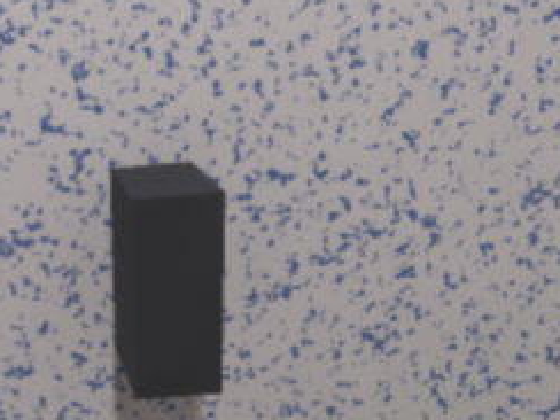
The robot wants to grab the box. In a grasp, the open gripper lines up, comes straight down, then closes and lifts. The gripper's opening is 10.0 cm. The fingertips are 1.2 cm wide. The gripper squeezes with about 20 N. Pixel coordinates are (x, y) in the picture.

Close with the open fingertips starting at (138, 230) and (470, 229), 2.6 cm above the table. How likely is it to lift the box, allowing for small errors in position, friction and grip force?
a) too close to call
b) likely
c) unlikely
c
